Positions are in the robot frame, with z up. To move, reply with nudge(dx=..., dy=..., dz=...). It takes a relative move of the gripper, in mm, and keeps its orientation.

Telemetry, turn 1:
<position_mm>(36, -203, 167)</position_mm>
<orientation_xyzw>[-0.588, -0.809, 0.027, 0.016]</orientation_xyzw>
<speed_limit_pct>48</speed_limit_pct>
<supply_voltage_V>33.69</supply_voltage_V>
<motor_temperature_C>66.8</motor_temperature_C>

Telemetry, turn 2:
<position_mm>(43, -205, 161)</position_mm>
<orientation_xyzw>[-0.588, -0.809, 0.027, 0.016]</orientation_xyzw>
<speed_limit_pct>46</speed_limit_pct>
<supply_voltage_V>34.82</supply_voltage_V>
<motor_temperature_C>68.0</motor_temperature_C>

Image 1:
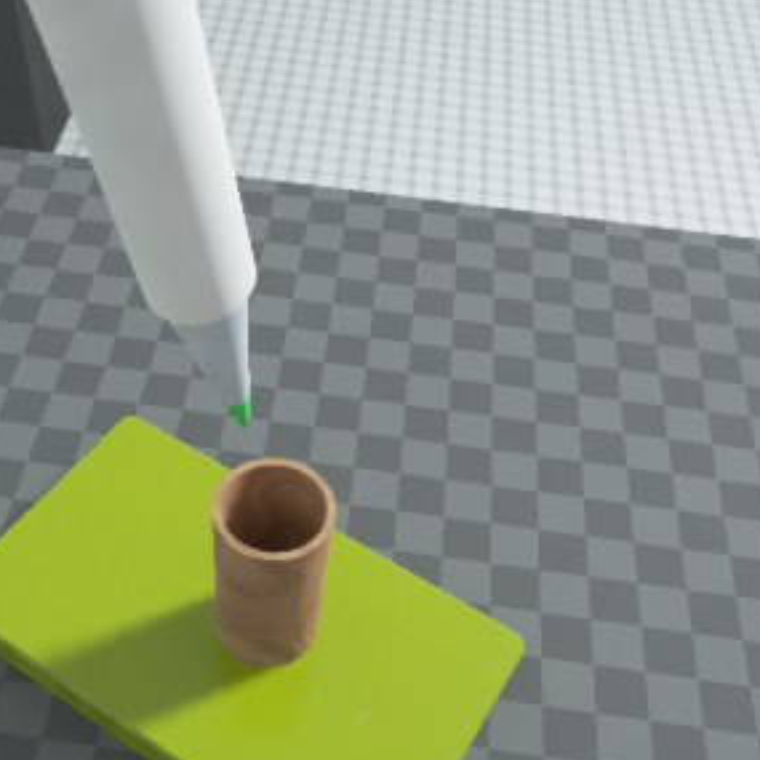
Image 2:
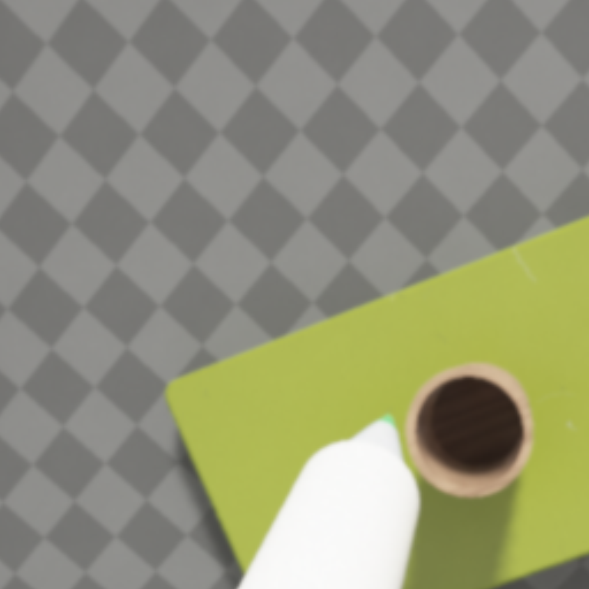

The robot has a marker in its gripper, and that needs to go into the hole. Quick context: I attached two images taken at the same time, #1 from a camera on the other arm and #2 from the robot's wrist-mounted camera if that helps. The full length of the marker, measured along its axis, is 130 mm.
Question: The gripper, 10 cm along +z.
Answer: nudge(dx=0, dy=0, dz=100)
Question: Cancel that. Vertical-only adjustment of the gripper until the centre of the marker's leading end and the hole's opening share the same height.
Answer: nudge(dx=0, dy=0, dz=-9)
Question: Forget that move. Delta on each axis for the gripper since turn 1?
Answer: (7, -2, -6)
